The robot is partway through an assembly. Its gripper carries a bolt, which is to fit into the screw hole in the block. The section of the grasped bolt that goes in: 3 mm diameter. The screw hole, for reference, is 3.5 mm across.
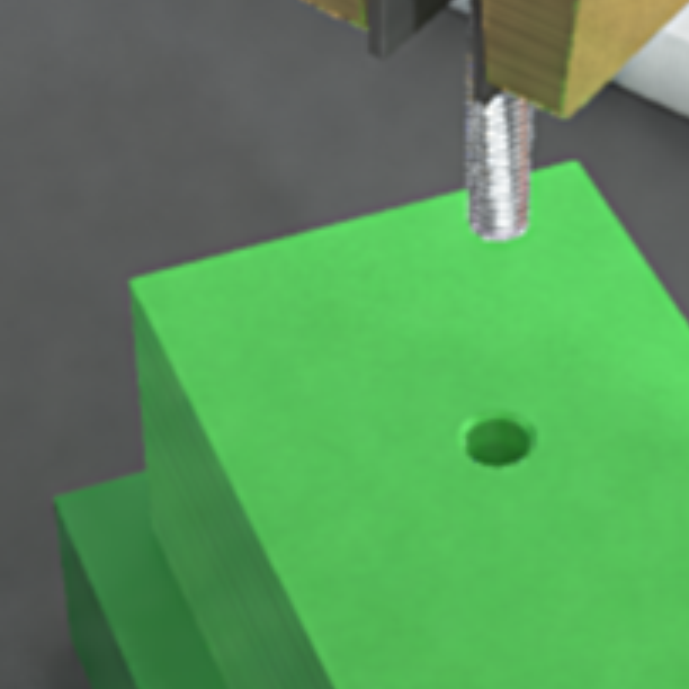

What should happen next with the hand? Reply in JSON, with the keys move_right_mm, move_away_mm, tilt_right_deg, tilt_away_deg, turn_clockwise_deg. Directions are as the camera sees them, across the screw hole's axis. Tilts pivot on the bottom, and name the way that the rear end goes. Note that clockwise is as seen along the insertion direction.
{"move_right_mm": 0.1, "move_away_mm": 0.2, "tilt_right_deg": 0, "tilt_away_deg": 0, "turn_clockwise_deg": 0}
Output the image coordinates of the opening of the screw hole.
[497, 438]
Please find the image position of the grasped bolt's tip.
[498, 222]
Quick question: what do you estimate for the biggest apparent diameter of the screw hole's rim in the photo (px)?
68 px
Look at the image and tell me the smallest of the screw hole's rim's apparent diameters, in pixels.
48 px
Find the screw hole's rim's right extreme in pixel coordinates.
[531, 438]
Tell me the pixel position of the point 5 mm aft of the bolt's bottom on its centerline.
[499, 141]
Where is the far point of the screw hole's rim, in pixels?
[497, 414]
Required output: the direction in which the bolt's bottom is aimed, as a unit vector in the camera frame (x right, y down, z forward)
[-0.03, 0.73, 0.69]
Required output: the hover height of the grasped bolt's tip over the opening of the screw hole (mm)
14.7 mm
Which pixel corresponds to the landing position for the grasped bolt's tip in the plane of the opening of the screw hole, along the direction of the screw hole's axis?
[494, 441]
